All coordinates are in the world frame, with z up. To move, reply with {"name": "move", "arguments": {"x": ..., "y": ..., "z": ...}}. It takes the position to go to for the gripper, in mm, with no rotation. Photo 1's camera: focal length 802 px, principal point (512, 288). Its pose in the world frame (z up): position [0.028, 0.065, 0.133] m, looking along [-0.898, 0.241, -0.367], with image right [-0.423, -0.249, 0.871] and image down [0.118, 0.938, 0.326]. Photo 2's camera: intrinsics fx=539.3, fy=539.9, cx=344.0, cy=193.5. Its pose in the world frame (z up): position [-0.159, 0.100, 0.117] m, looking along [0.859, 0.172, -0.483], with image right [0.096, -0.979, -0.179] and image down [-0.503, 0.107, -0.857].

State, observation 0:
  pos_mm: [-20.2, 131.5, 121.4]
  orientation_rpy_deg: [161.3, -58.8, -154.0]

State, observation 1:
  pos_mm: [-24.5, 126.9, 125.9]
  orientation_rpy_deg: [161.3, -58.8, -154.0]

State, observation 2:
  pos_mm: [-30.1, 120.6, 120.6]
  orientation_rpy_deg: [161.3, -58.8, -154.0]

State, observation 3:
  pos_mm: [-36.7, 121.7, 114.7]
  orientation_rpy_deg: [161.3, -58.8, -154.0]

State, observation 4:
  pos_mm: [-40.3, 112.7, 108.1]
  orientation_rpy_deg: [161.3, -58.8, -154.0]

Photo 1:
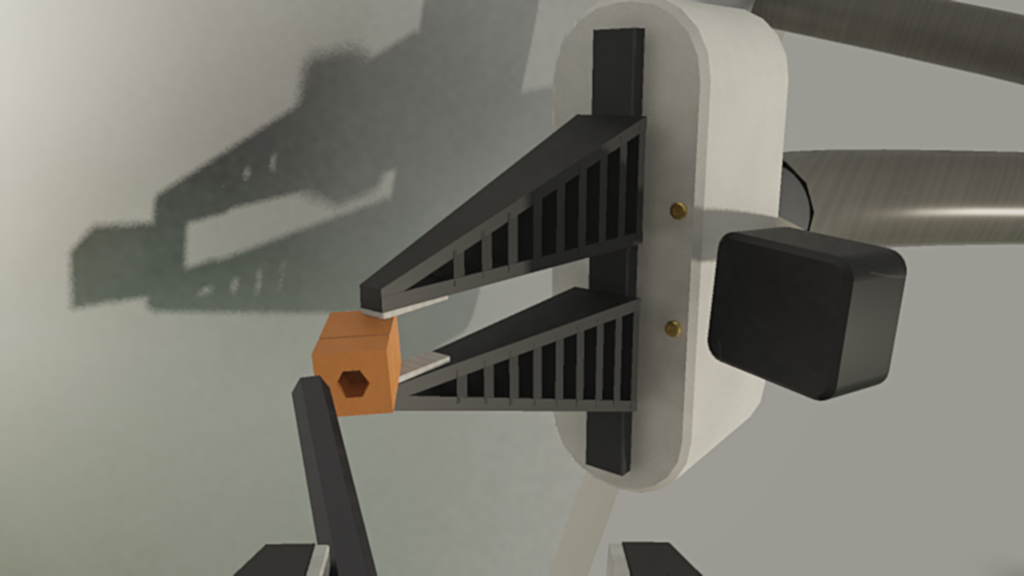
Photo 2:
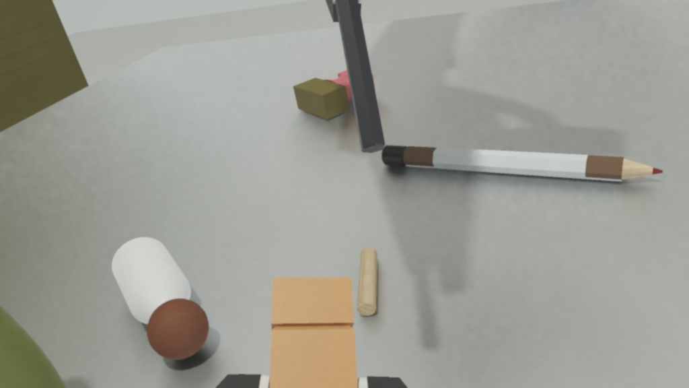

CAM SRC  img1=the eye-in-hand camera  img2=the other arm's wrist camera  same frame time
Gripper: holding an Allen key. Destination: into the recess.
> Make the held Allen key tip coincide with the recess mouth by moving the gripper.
{"name": "move", "arguments": {"x": -69.4, "y": 123.9, "z": 96.5}}
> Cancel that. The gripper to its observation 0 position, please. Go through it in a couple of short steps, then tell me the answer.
Now at [-40.3, 112.7, 108.1]
Move by [20.1, 18.8, 13.3]
x: -40.3 + 20.1 = -20.2
y: 112.7 + 18.8 = 131.5
z: 108.1 + 13.3 = 121.4
Answer: {"name": "move", "arguments": {"x": -20.2, "y": 131.5, "z": 121.4}}
